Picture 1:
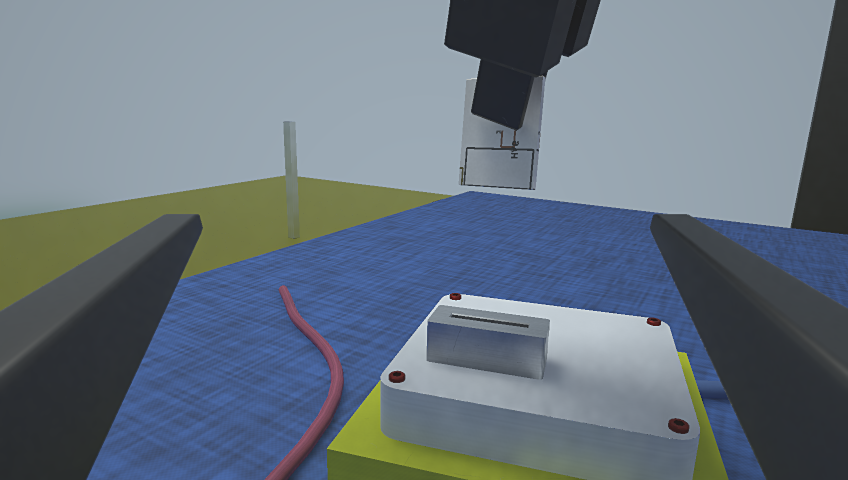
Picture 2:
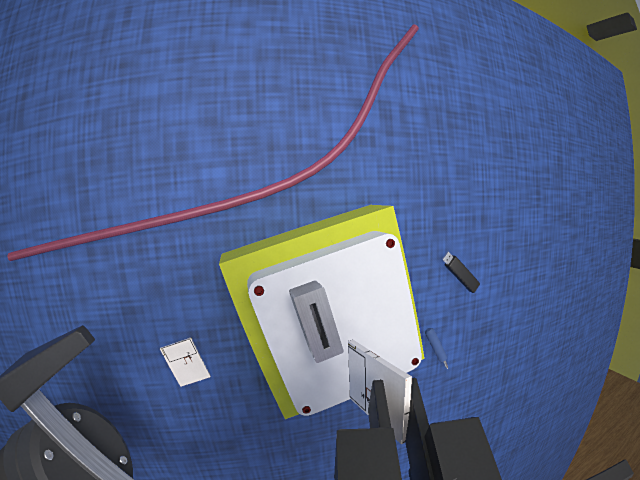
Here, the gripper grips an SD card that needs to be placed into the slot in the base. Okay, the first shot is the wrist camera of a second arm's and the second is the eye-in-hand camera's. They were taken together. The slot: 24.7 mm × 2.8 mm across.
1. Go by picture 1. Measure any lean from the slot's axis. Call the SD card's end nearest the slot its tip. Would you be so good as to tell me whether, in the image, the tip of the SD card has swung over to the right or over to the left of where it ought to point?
It has swung 2° over to the left.
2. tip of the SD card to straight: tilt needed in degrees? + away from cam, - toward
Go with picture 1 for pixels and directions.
+10°
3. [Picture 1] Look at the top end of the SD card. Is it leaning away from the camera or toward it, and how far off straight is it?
Away from the camera, 10 degrees
